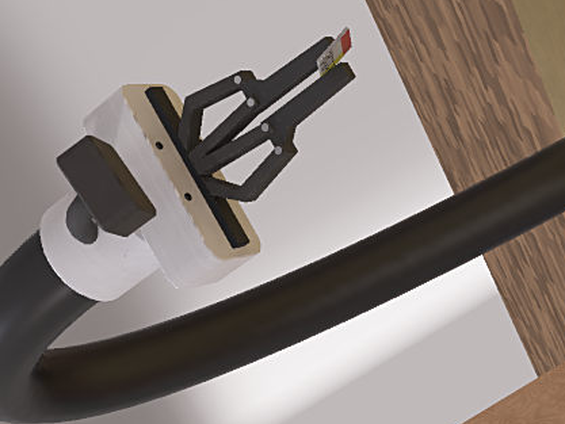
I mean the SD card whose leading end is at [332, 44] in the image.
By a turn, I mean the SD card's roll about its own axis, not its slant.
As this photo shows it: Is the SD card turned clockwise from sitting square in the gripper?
no
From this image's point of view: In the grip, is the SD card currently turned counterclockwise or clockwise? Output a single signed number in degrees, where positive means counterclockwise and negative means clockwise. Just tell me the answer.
19.6
